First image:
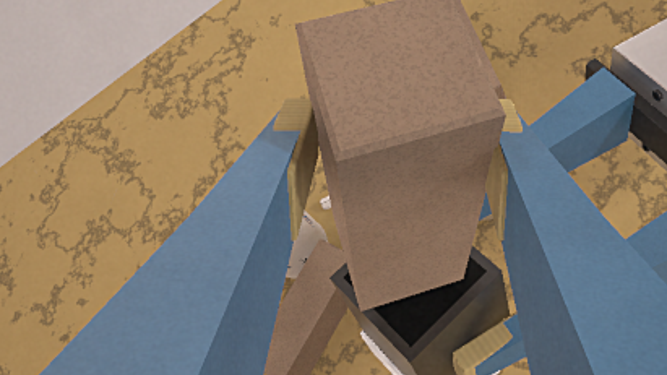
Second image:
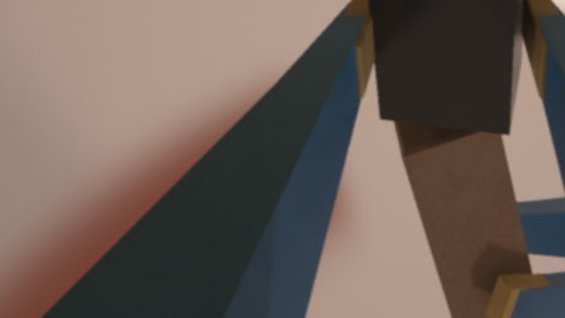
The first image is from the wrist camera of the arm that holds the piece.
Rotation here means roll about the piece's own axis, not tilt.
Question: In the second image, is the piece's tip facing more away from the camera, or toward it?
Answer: toward
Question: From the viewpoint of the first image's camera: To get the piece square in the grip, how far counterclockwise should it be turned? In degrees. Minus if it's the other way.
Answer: -18
